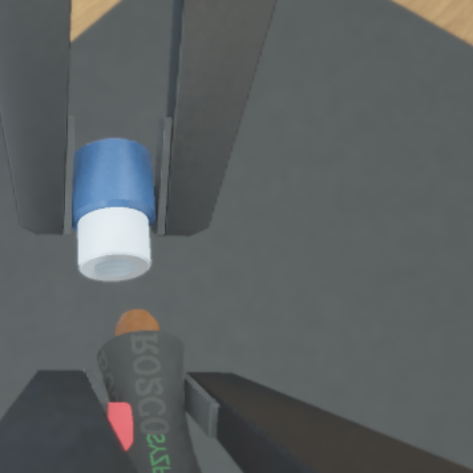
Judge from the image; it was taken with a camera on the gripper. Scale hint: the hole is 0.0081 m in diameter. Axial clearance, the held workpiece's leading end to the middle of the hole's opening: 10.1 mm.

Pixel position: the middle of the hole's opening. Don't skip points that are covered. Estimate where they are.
[114, 268]

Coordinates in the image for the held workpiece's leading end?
[135, 318]

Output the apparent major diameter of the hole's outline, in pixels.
43 px

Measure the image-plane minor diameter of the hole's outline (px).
17 px

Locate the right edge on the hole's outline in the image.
[136, 267]

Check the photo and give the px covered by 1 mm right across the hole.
5.3

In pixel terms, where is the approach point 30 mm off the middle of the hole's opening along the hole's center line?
[121, 423]

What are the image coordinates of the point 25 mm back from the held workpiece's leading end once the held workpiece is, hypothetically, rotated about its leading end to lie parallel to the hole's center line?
[142, 453]

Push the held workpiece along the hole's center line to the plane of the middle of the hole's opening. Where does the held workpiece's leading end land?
[132, 268]

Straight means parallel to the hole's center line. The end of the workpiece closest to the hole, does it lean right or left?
It leans left.

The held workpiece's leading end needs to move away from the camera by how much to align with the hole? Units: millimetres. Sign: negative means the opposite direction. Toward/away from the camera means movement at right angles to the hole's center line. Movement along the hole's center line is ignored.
-1

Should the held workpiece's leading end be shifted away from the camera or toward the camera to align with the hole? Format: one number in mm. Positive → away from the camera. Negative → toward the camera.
-1

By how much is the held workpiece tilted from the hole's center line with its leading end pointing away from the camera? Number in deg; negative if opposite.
+18

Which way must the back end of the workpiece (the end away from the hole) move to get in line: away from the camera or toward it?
Away from the camera

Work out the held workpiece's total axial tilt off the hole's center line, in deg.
18°
